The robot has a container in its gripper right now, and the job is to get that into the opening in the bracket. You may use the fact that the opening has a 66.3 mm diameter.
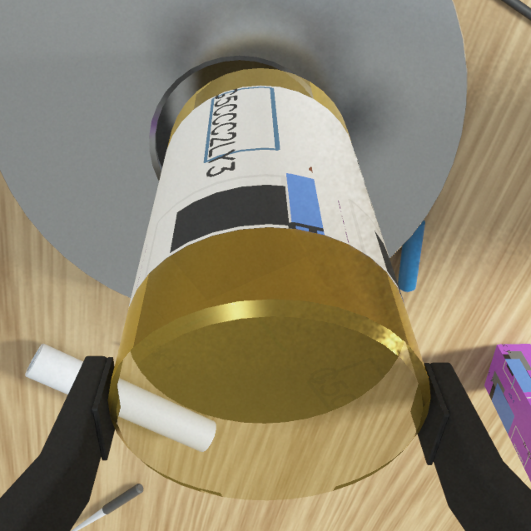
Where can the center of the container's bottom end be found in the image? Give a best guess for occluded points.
(259, 156)
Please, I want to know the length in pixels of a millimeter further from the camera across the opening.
2.5
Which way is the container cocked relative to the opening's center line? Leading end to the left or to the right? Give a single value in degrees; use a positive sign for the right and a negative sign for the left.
0
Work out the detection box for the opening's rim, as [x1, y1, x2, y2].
[154, 62, 326, 224]
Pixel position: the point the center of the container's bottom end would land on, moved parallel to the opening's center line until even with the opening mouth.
(258, 140)
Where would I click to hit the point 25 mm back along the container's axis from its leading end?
(260, 192)
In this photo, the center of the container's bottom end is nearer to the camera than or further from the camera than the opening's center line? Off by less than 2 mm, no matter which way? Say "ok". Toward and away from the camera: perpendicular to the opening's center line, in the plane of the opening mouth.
nearer
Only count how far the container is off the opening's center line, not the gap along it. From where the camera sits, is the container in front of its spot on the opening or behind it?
in front
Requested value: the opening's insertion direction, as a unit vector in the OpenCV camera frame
[-0.01, -0.56, 0.83]
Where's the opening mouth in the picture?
(240, 150)
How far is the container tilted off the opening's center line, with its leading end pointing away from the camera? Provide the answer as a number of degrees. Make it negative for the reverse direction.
-5
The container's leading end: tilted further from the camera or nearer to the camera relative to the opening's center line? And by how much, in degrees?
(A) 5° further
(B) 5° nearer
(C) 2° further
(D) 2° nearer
B
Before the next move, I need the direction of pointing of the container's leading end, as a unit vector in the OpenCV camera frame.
[-0.01, -0.63, 0.77]
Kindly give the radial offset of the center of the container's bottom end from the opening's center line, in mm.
8.1
